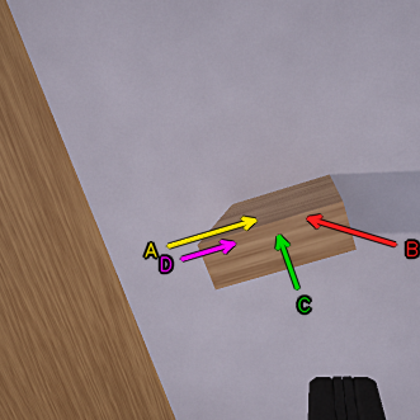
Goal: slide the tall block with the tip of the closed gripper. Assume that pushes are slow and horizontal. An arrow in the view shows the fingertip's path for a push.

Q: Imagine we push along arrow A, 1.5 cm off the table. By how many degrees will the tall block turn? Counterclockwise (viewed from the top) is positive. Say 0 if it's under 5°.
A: 0
